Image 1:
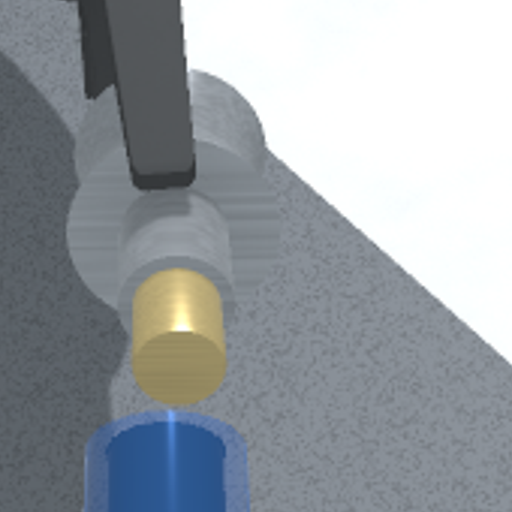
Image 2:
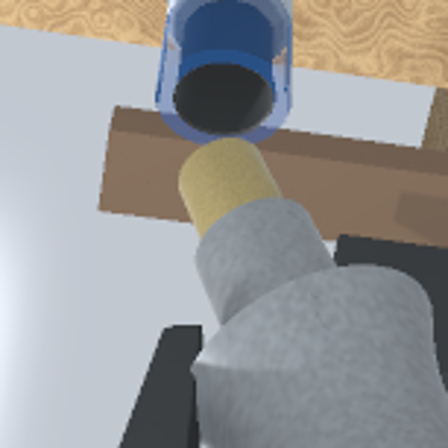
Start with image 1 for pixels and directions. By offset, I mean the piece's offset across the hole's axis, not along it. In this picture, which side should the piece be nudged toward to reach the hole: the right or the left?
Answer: It should be nudged toward the left.
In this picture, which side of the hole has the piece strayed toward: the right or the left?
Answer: It has strayed toward the right.
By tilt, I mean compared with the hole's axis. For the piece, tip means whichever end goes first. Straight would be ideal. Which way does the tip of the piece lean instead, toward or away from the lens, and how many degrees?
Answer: Toward the lens, 22.0°
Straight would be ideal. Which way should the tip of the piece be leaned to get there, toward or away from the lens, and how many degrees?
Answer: Away from the lens, 22.0°
